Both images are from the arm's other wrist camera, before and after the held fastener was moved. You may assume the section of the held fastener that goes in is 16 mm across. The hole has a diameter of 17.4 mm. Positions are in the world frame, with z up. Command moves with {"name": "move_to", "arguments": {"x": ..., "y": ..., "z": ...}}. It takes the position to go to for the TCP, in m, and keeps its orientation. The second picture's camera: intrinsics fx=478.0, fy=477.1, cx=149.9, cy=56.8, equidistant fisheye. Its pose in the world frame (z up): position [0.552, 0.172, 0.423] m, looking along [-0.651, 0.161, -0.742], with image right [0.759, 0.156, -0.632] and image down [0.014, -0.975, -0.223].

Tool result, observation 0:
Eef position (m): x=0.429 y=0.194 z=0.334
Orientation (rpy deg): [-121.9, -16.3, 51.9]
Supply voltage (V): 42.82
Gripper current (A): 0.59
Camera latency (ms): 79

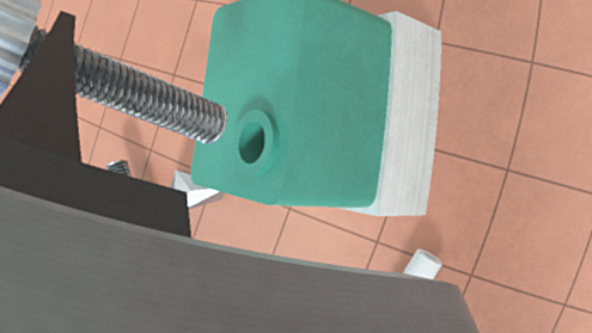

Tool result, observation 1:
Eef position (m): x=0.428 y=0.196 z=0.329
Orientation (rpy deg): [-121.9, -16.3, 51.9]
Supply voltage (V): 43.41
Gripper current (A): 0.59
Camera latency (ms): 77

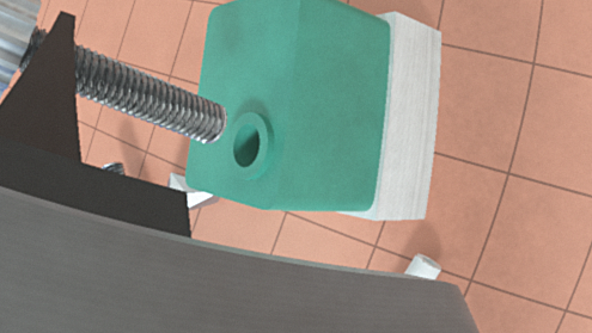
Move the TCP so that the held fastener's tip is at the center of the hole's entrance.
{"name": "move_to", "arguments": {"x": 0.435, "y": 0.190, "z": 0.314}}
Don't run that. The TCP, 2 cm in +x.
{"name": "move_to", "arguments": {"x": 0.448, "y": 0.196, "z": 0.329}}
